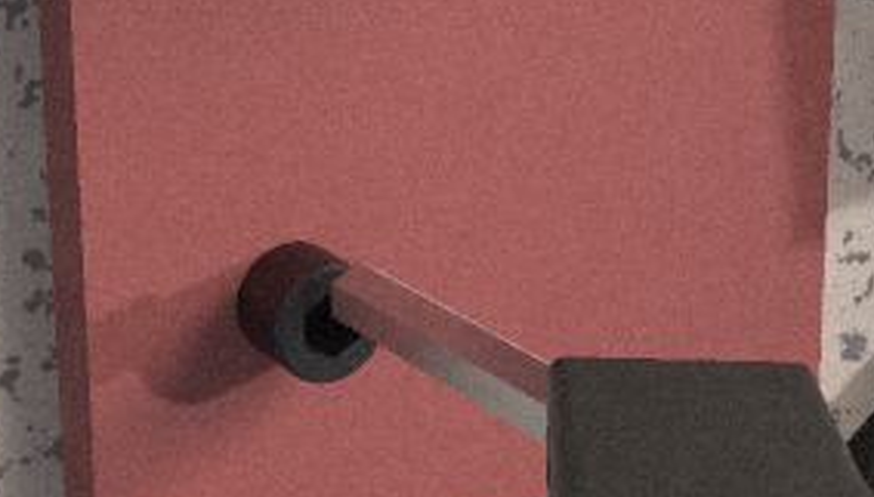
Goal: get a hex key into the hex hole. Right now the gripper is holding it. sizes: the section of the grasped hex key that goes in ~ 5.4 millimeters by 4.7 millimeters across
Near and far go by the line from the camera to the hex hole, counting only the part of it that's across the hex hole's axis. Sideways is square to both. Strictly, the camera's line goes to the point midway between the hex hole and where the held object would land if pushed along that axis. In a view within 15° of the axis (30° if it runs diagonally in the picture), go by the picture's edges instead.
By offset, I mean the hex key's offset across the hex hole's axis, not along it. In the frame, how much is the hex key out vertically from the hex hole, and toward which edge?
3 mm, toward the top edge
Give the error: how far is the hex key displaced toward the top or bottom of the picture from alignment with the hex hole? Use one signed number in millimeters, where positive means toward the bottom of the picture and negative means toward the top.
-3 mm
